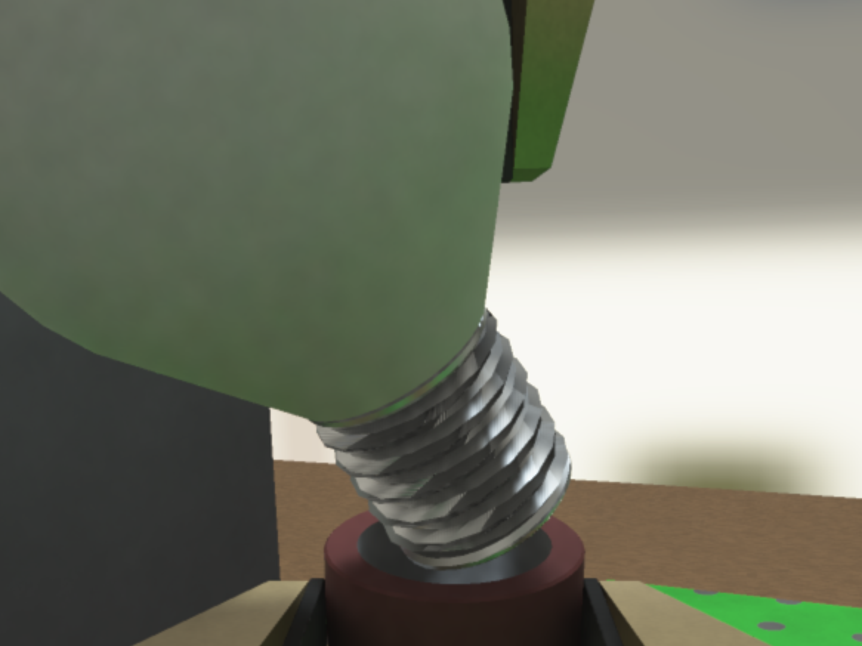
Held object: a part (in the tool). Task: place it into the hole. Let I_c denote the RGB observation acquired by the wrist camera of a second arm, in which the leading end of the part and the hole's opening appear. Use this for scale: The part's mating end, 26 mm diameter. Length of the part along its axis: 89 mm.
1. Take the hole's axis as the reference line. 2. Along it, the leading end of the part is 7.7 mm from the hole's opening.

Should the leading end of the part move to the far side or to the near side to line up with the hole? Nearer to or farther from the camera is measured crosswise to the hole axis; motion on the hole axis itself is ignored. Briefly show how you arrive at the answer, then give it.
Leading end at (485, 501), hole at (454, 542)
Gap along the axis ≈ 7.7 mm
Pushed straight in, it lands at (484, 555)
Its miss has a component of 13.4 px to the near side
Scale that way ≈ 2.98 px/mm
Offset = 13.4 / 2.98 = 4.5 mm
=> far side

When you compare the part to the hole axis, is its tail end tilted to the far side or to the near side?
near side

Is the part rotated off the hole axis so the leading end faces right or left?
right

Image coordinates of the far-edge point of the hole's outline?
(456, 507)

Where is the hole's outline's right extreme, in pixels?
(551, 543)

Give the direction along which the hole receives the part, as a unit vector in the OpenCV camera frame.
[-0.01, 0.95, 0.30]

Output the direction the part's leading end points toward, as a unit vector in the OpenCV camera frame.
[0.46, 0.72, 0.51]

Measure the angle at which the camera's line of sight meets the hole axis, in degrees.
67°

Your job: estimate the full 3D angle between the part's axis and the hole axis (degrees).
33°
